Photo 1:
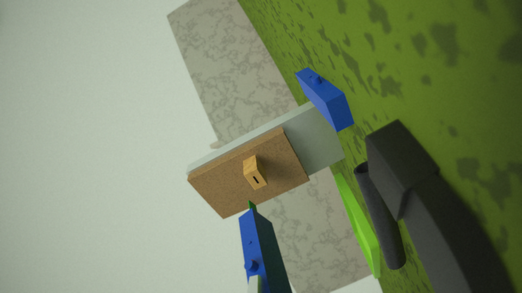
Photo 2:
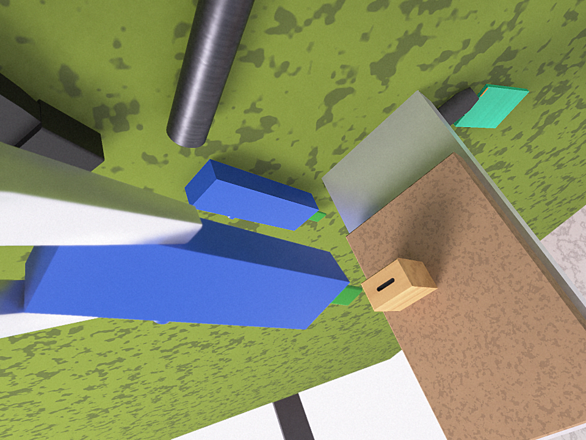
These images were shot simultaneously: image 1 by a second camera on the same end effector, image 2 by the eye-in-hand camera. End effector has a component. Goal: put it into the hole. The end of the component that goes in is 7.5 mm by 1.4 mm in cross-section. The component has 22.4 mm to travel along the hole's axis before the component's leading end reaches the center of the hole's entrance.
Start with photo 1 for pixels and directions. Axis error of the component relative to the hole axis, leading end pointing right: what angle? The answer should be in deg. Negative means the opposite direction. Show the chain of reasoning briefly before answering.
Leading end at (251, 203)
50 mm back along its center line: (265, 265)
If it were straight, that would be at (257, 268)
The difference has a component of 8.1 px right
At about 1.99 px/mm, that's 8.1 / 1.99 = 4.1 mm
Its back end leans asin(4.1 / 50) = 5° that way, so its leading end points left
So: -5
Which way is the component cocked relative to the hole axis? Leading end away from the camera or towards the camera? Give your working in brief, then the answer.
Leading end at (251, 203)
50 mm back along its center line: (265, 265)
If it were straight, that would be at (257, 268)
The difference has a component of 1.9 px towards the camera
At about 0.96 px/mm, that's 1.9 / 0.96 = 2.0 mm
Its back end leans asin(2.0 / 50) = 2° that way, so its leading end points away from the camera
So: Away
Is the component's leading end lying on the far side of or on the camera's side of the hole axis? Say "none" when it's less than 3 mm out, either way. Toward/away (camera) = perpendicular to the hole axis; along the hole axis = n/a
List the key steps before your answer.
Photo 1: leading end at (251, 203), hole at (256, 179)
Photo 2: leading end at (354, 296), hole at (385, 284)
Let g be the gap along the axis, d the offset away from photo 1's camera, and s the offset to the right in photo 1
s ≈ -4.3 mm
In photo 1 it looks 15.2 mm out along the axis: 0.61 g + 0.79 d + 0.02 s = 15.2
In photo 2 it looks 8.8 mm out along the axis: 0.49 g - 0.86 d + 0.12 s = 8.8
Solving: g = 22.5 mm, d = 2.0 mm
So: none
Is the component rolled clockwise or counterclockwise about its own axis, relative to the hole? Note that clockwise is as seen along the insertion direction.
Counterclockwise
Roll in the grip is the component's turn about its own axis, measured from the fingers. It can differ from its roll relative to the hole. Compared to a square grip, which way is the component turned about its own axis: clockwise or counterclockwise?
Counterclockwise
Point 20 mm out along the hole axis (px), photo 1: (258, 198)
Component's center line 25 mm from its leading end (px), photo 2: (294, 287)
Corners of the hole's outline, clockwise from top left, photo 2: (376, 288), (393, 277), (395, 281), (378, 292)
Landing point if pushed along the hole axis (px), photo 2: (391, 297)
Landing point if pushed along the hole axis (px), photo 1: (250, 182)
